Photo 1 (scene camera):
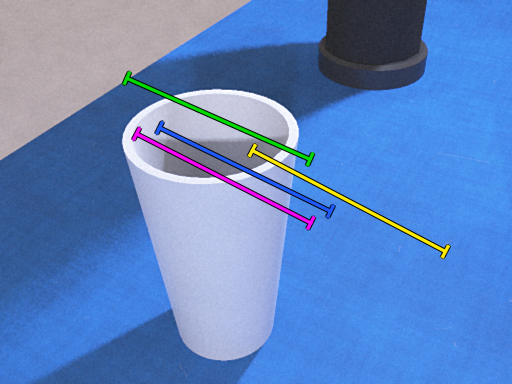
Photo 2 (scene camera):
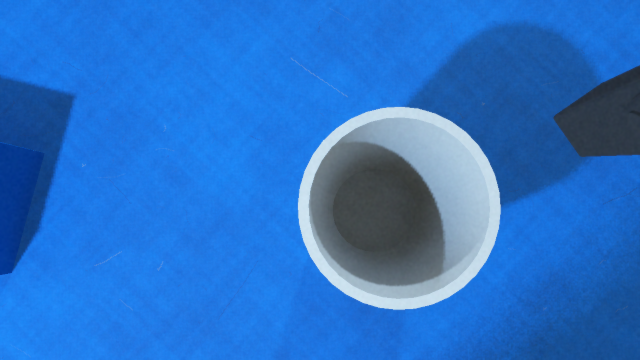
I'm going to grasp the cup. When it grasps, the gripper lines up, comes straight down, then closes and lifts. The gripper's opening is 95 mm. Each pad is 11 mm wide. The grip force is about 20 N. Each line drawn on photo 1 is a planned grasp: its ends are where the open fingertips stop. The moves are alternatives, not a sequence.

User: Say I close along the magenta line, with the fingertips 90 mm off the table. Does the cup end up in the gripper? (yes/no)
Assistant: yes

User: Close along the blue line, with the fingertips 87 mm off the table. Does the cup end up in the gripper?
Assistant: Yes.
